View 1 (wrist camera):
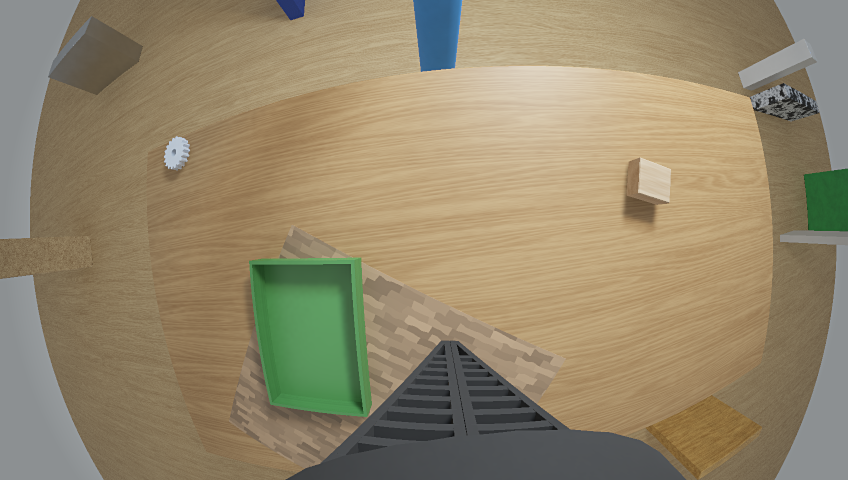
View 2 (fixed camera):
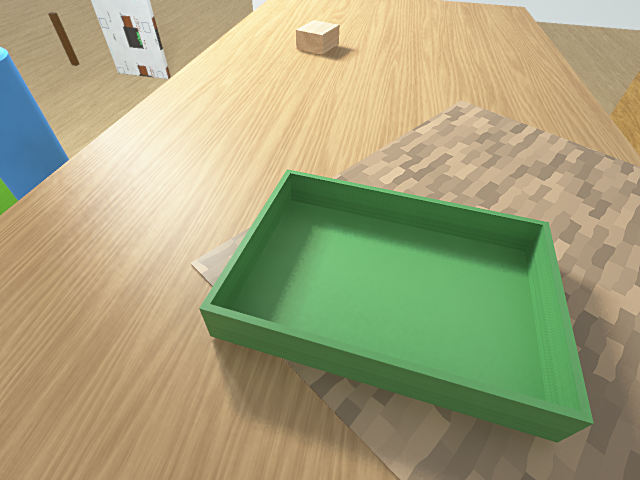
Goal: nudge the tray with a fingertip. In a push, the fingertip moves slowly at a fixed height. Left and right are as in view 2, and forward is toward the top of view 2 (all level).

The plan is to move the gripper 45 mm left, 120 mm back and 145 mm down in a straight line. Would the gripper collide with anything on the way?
No.
